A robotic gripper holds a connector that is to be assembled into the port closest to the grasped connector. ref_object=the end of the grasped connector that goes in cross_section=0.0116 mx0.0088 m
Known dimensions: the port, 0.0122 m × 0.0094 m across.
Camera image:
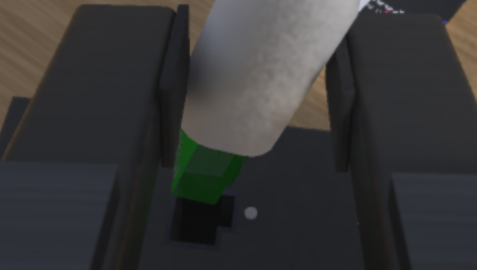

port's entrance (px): [197, 207]
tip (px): [195, 166]
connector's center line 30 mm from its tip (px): [265, 38]
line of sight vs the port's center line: 28.3°
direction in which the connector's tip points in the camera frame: [-0.34, 0.65, 0.68]
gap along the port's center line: 12.5 mm
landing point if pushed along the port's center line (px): [196, 207]
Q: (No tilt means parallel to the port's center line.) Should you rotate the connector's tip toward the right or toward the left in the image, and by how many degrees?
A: Toward the right, 17.3°
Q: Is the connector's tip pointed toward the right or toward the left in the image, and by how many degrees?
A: Toward the left, 17.3°
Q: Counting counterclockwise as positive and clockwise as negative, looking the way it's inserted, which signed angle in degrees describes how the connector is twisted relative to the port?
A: 3.6°
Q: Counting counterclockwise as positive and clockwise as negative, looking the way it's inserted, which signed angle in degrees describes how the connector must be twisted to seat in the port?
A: -3.6°
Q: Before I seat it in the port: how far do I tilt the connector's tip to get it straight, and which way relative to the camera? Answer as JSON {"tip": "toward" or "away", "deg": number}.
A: {"tip": "away", "deg": 1.6}
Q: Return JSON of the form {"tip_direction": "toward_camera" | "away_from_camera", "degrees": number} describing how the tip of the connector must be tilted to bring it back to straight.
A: {"tip_direction": "away_from_camera", "degrees": 1.6}
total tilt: 17.4°
